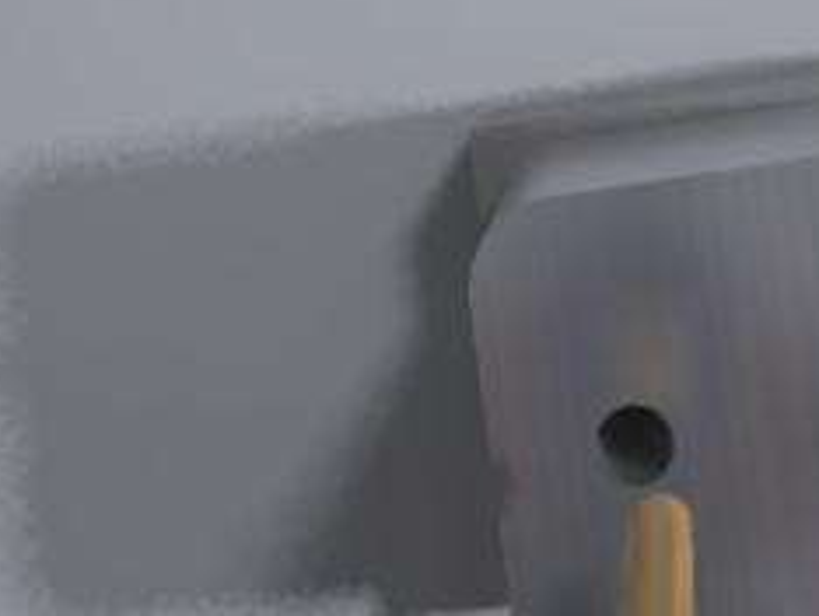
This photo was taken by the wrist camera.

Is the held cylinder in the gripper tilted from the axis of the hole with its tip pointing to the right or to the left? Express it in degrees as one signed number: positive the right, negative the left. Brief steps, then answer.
Tip at [659, 524]
10 mm back along its center line: [657, 580]
If it were straight, that would be at [662, 582]
The difference has a component of 4.9 px to the left
At about 15.29 px/mm, that's 4.9 / 15.29 = 0.3 mm
Its rear end leans asin(0.3 / 10) = 2° that way, so its tip points to the right
Answer: 2
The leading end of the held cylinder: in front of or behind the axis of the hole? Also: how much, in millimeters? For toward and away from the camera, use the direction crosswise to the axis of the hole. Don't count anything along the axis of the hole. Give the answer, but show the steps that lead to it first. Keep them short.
Tip at [659, 524], hole at [634, 445]
Gap along the axis ≈ 11.3 mm
Pushed straight in, it lands at [656, 470]
Its miss has a component of 25.5 px away from the viewer
Scale that way ≈ 13.14 px/mm
Offset = 25.5 / 13.14 = 1.9 mm
Answer: 1.9 mm behind
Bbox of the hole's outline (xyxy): [595, 404, 674, 487]
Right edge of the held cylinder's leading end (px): [684, 523]
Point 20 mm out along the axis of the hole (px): [636, 544]
